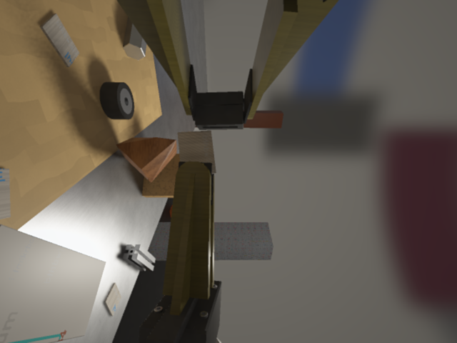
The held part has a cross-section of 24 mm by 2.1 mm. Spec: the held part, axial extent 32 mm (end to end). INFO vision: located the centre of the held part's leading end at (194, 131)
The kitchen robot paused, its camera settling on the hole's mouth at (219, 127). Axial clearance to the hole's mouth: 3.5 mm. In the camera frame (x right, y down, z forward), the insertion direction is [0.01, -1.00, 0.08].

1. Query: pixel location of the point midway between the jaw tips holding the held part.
(197, 163)
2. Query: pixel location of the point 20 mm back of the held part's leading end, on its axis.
(197, 158)
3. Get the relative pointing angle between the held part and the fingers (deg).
12 degrees
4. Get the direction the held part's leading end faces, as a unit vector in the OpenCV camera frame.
[-0.13, -0.98, 0.17]
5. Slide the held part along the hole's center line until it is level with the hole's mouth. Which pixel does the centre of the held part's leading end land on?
(194, 127)
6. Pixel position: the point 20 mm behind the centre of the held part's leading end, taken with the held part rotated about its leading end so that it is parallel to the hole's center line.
(193, 159)
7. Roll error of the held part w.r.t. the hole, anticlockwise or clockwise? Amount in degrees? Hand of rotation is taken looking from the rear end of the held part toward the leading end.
Clockwise, 15 degrees
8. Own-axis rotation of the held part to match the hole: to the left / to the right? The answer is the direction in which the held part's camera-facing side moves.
Left
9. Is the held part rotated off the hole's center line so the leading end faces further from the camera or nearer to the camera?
Further
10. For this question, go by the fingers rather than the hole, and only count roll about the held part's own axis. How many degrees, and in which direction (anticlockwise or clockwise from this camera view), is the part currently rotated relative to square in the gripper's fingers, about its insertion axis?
16°, clockwise
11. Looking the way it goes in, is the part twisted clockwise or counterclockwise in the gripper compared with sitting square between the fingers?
It's twisted clockwise in the gripper.
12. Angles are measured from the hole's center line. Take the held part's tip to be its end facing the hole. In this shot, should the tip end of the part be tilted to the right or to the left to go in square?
It should be tilted to the right.
